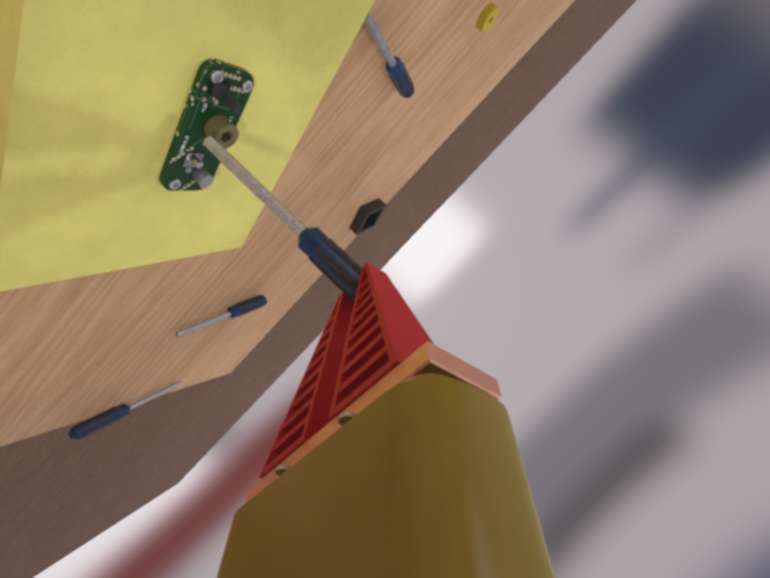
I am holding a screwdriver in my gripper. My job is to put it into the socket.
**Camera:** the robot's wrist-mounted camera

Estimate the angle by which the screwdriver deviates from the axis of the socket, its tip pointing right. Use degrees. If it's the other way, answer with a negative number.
-1
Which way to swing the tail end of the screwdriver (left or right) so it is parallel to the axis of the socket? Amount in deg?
Left, 1 deg
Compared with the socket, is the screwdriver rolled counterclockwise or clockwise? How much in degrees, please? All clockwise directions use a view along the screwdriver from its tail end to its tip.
Unclear from this view: probably between 15 deg clockwise and 18 deg counterclockwise. I'd look again from closer, or from another side.
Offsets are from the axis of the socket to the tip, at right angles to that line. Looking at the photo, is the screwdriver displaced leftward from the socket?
Yes
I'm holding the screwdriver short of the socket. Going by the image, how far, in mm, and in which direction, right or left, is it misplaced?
7.3 mm, left
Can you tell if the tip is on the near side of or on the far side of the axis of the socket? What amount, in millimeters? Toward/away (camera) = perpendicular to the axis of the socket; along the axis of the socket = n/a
Near side, 13.8 mm
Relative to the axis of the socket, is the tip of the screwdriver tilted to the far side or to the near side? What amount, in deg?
Near side, 10 deg
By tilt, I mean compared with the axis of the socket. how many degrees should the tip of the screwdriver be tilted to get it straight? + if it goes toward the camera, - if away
-10°
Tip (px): [207, 140]
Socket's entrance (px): [227, 137]
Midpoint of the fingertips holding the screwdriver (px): [363, 282]
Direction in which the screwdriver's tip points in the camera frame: [-0.72, -0.69, -0.01]
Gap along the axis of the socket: 5.7 mm
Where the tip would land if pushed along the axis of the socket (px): [199, 132]
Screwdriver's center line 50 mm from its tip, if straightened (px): [282, 216]
